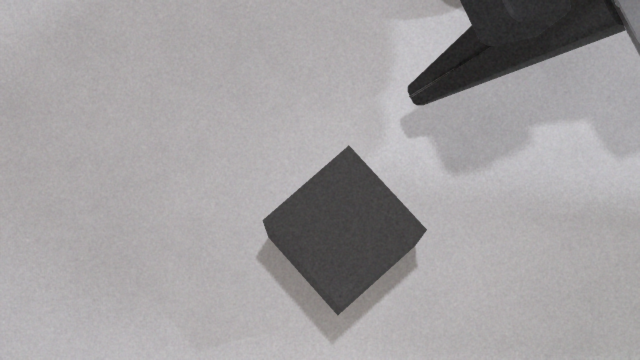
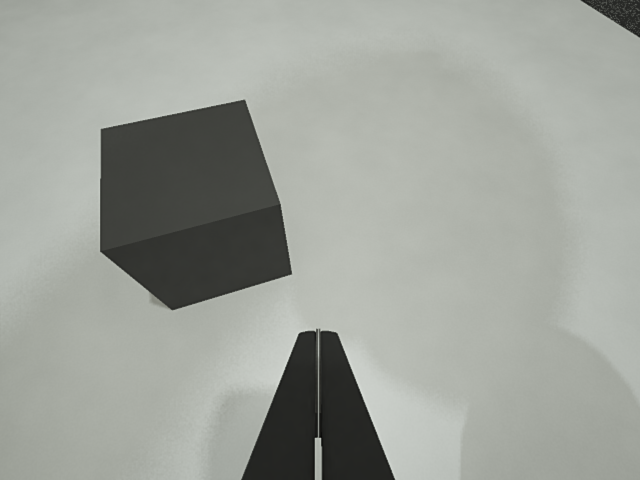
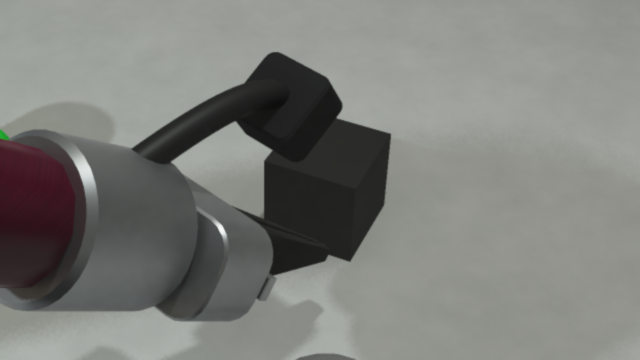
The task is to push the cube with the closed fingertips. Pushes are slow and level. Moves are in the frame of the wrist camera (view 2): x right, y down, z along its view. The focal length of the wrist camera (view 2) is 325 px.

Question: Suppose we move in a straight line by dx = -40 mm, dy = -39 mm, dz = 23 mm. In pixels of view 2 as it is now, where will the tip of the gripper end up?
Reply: [213, 218]

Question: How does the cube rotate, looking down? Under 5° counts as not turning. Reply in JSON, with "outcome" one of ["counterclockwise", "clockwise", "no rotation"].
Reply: {"outcome": "no rotation"}
